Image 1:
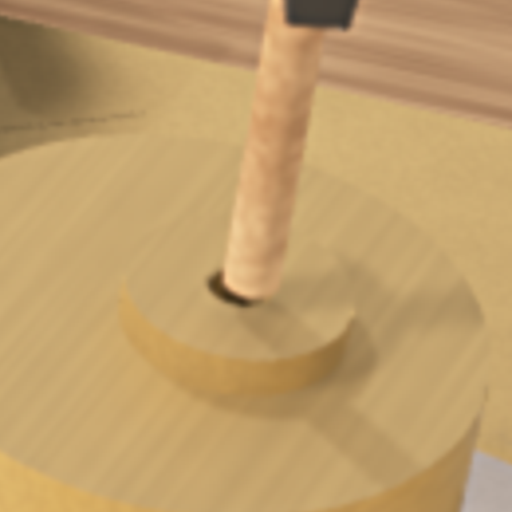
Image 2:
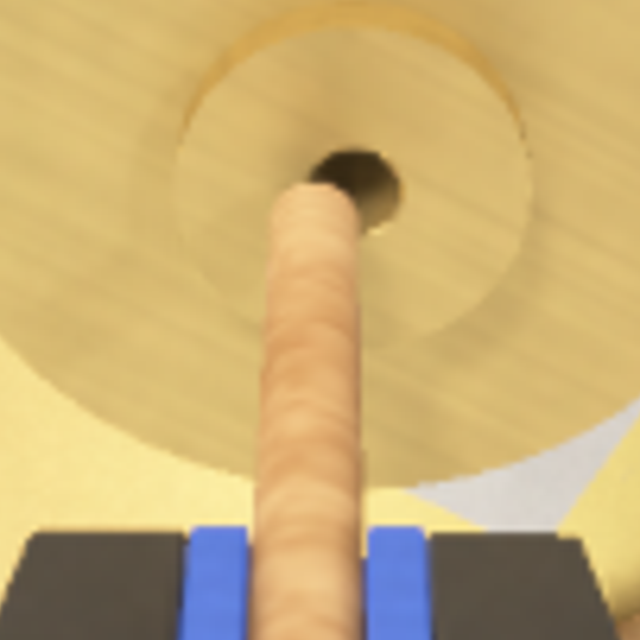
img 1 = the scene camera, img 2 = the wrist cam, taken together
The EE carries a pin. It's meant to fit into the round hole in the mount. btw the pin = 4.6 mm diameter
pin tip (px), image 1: x=251, y=279
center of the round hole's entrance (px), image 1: x=239, y=285
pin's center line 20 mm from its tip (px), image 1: x=286, y=83
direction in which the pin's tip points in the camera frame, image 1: [-0.05, 0.81, 0.58]
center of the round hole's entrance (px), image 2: x=353, y=194
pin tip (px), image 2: x=313, y=222
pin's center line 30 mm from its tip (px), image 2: x=308, y=546
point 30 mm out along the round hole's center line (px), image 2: x=359, y=504
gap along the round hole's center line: 2.3 mm
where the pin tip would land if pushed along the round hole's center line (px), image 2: x=314, y=203
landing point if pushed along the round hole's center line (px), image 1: x=248, y=302

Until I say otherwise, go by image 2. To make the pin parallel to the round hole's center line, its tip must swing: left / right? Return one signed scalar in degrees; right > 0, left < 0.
0

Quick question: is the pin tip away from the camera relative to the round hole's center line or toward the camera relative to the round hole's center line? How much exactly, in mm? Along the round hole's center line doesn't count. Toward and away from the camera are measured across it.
away, 0.5 mm
